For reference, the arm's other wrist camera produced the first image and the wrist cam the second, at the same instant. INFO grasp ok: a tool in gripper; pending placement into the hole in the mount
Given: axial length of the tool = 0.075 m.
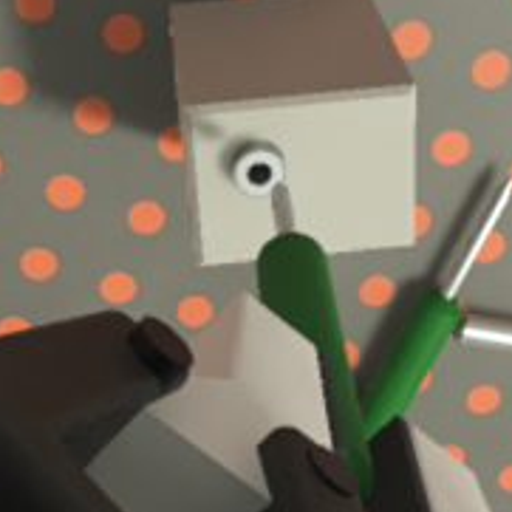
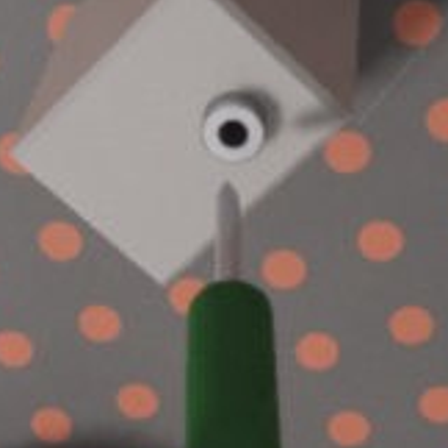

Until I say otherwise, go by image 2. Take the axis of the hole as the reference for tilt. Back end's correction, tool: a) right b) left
b
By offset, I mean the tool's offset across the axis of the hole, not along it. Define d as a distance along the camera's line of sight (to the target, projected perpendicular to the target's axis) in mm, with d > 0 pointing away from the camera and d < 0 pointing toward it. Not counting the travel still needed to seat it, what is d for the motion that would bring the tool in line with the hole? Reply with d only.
-2.5
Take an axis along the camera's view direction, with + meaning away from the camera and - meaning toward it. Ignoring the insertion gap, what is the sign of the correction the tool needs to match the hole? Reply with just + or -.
-
